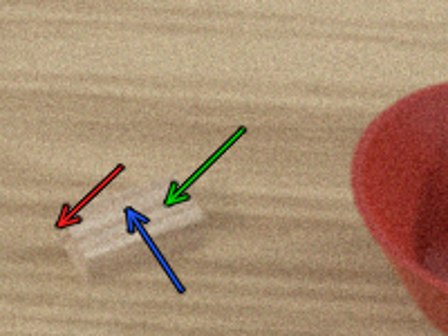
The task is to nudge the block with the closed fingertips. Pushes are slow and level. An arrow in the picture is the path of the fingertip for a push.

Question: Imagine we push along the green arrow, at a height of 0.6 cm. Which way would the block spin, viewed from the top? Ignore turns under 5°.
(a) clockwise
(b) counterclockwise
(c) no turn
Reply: c
